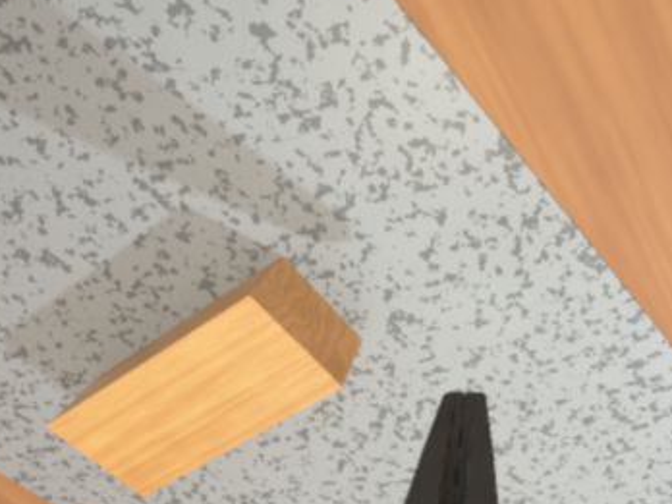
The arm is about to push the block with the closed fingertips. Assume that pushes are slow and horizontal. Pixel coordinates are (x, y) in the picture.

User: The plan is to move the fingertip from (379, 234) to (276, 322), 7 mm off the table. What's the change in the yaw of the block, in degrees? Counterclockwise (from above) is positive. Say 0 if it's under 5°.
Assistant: 0
